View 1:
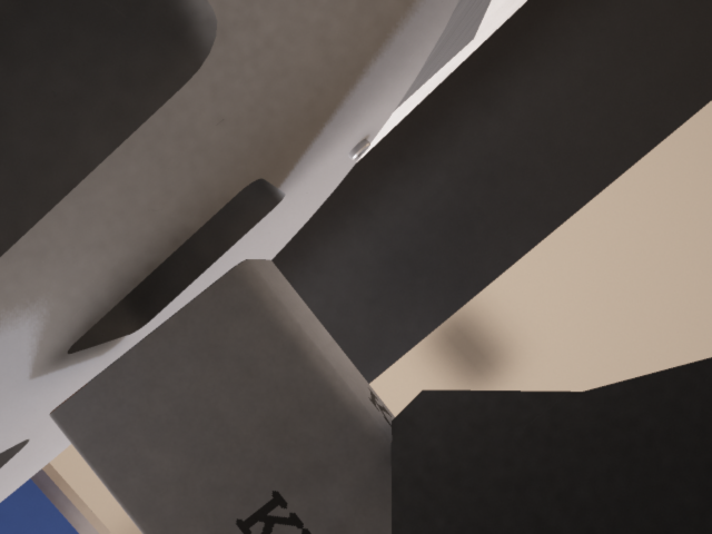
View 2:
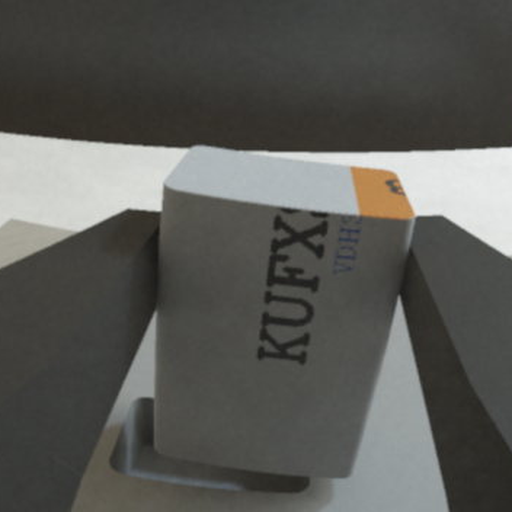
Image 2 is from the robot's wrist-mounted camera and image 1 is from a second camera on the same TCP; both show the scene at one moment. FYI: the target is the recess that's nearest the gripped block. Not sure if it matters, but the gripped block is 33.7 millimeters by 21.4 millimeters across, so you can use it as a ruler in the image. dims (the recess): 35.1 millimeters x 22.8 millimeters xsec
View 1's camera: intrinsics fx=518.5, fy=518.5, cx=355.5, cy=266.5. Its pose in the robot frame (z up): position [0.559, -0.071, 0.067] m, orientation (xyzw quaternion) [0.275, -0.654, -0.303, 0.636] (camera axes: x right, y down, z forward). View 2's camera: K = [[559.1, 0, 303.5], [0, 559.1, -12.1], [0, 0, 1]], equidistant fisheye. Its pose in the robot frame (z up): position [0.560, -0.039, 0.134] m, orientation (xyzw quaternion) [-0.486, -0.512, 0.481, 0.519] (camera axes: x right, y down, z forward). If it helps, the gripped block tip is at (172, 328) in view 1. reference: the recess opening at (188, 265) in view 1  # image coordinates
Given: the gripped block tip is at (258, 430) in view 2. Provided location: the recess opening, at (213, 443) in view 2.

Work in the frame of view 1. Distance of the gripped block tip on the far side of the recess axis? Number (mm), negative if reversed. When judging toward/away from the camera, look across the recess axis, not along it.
2.3
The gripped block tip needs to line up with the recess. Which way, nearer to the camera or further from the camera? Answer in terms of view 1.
nearer
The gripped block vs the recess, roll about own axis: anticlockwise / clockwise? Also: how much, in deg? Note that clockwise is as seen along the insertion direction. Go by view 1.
2 degrees clockwise
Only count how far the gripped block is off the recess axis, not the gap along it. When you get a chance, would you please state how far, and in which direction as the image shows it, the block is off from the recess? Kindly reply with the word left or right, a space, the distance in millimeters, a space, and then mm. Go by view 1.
left 7.8 mm
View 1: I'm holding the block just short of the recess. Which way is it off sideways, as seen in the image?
Left.
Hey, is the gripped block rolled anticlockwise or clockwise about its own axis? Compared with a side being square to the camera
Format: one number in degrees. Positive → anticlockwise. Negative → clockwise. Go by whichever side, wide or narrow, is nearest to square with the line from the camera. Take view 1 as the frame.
20
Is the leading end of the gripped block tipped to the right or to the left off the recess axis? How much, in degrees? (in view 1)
3 degrees right
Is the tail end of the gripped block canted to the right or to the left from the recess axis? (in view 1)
left
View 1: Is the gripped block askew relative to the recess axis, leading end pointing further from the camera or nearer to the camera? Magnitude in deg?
1 degree nearer
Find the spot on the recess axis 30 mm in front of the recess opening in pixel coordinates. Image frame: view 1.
(322, 415)
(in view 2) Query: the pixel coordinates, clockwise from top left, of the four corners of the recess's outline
(134, 394), (308, 412), (310, 494), (104, 470)
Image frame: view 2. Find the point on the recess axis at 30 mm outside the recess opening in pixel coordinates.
(212, 322)
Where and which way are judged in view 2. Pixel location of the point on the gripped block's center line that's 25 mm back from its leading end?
(272, 326)
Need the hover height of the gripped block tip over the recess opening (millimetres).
5.4
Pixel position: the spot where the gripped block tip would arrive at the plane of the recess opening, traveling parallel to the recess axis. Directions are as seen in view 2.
(257, 449)
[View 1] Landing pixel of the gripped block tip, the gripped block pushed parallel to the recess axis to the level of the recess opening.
(148, 301)
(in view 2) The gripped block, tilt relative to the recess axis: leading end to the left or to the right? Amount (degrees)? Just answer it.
3 degrees left
